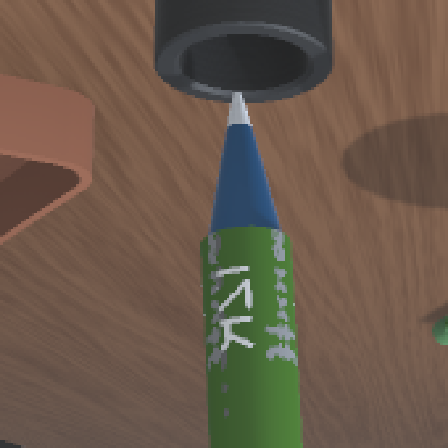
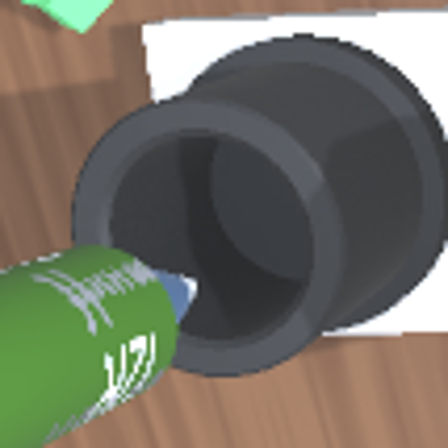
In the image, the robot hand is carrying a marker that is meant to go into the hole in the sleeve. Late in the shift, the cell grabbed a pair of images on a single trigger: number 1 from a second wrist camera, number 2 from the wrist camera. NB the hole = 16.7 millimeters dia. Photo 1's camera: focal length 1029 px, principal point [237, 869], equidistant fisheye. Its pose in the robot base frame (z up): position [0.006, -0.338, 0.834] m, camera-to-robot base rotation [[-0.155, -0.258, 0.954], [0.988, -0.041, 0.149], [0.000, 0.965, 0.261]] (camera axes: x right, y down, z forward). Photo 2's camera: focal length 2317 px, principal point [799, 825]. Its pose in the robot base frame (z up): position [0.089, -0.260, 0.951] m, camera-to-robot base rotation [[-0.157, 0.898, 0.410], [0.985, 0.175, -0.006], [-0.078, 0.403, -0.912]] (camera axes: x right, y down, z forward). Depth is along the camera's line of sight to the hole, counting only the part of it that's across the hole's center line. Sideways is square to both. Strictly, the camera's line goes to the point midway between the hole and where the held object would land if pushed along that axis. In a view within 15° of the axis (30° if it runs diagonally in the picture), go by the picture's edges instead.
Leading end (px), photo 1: [237, 94]
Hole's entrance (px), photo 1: [243, 67]
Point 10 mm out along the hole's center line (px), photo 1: [243, 130]
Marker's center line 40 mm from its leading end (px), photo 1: [251, 363]
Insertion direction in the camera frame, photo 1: [0.00, -0.97, -0.26]
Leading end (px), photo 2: [190, 286]
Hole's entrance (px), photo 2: [206, 241]
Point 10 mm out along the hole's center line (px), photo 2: [166, 262]
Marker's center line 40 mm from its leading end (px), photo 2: [19, 358]
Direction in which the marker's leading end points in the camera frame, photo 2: [0.03, -0.34, 0.94]
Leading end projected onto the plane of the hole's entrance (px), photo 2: [200, 280]
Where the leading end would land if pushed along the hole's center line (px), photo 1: [237, 77]
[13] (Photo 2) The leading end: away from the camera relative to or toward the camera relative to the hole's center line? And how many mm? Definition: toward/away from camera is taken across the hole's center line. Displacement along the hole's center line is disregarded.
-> Away, 2 mm
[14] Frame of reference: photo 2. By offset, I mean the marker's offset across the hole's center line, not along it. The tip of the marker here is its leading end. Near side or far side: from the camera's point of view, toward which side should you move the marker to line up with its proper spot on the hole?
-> Near side
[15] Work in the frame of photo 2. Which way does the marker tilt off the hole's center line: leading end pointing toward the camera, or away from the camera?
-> Away
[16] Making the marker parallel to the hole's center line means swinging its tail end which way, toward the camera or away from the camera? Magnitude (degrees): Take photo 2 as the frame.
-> Away, 4°
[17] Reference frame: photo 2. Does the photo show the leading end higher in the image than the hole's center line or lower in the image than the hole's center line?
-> Lower
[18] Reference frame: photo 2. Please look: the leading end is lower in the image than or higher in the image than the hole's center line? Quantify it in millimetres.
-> Lower, 2 mm
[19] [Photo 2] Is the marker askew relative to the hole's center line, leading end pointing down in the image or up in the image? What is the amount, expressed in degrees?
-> Down, 2°
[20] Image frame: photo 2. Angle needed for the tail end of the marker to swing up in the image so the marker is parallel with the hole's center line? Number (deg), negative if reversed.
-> -2
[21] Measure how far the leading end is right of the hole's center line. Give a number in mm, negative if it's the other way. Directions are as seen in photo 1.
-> -1
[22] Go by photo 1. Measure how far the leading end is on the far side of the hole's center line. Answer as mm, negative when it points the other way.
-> 3
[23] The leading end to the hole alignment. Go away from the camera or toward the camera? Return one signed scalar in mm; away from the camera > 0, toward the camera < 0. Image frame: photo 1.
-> -3
